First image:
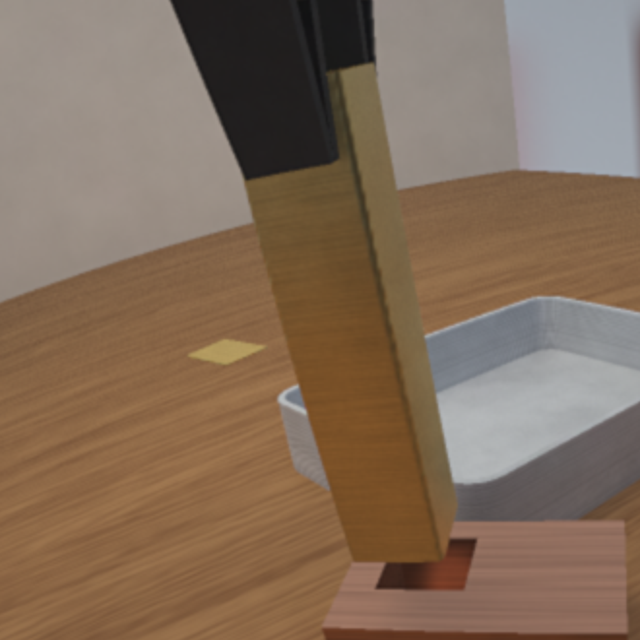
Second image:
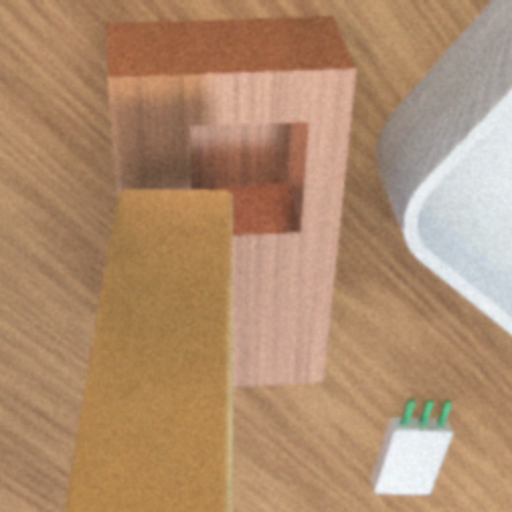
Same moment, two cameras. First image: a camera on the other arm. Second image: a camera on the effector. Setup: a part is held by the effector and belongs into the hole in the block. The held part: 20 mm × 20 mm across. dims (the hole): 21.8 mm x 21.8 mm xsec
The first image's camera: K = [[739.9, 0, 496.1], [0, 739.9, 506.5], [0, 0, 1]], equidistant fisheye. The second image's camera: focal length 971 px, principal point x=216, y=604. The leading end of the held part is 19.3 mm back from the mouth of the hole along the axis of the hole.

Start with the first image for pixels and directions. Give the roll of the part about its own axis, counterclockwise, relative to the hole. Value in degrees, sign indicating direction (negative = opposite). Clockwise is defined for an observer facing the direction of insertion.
0.0

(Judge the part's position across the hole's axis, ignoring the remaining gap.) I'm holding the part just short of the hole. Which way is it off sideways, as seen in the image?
Left.

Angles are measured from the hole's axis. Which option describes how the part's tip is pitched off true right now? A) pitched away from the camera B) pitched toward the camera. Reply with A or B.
A

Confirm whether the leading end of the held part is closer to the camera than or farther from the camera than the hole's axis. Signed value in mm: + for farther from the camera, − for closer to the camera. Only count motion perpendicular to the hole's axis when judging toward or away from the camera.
-15

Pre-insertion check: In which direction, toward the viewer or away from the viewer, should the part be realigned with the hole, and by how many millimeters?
Away from the viewer, 15 mm

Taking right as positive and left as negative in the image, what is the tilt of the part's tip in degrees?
3.2°

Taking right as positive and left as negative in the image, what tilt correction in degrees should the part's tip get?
-3.2°
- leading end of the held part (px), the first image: x=406, y=531
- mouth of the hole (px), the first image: x=427, y=563
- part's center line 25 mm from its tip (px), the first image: x=381, y=432
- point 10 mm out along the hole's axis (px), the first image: x=421, y=529
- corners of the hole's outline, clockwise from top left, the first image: x=395, y=538, x=477, y=538, x=463, y=590, x=374, y=589
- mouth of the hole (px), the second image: x=248, y=182
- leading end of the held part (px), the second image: x=176, y=244
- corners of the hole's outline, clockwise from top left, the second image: x=190, y=126, x=309, y=121, x=300, y=232, x=192, y=237
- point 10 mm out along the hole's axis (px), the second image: x=254, y=208
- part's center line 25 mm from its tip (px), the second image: x=170, y=322
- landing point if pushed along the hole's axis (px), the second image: x=170, y=191
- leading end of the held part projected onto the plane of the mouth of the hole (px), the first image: x=419, y=601
